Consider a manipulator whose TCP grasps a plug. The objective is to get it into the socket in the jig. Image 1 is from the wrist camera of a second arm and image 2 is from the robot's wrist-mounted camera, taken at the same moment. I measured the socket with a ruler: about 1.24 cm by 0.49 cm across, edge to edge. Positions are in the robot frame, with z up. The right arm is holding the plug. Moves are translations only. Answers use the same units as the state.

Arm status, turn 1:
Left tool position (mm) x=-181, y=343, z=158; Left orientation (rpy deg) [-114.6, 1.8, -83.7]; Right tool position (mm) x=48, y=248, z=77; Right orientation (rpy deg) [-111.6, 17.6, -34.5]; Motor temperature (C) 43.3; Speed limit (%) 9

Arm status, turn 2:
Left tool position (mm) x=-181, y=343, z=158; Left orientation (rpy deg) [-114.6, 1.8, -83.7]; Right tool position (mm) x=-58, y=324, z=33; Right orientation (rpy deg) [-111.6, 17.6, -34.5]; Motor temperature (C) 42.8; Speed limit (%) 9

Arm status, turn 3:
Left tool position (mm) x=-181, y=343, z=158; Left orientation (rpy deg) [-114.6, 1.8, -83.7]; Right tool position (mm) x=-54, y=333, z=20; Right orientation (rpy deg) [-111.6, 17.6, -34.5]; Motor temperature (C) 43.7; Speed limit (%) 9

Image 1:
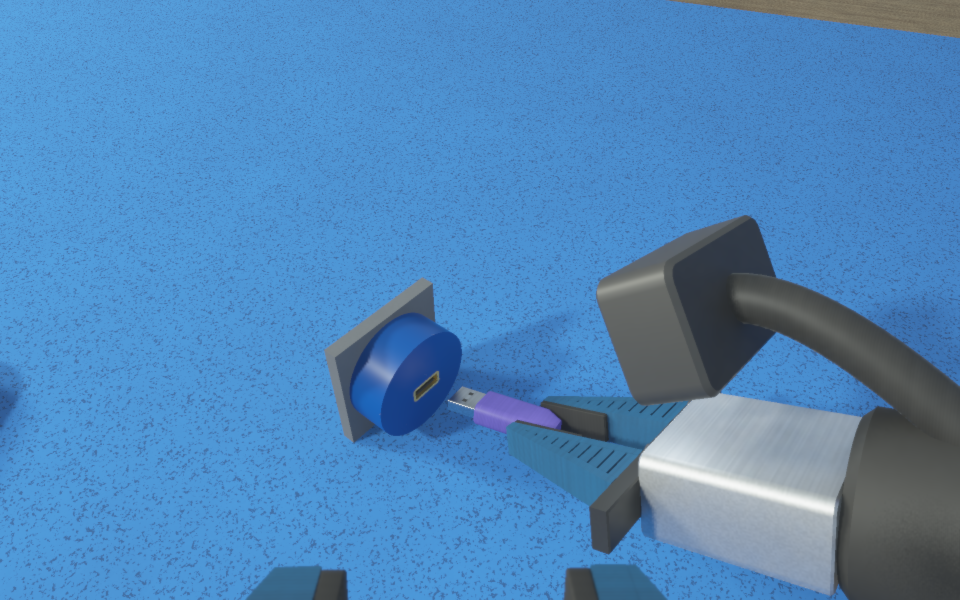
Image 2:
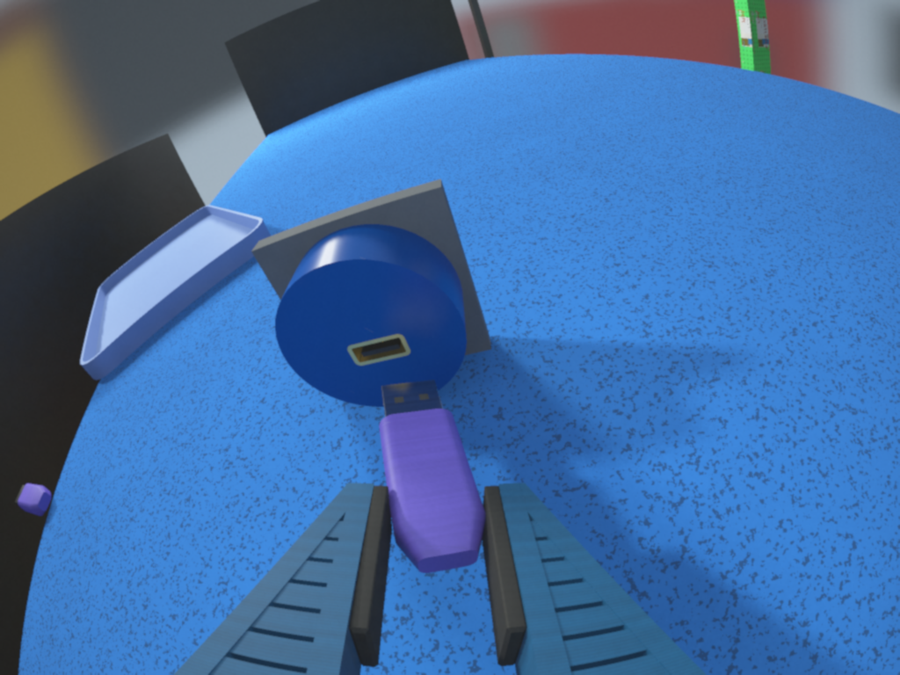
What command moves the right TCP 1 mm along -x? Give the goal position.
x=-55, y=333, z=20
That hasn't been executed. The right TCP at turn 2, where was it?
x=-58, y=324, z=33
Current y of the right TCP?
333
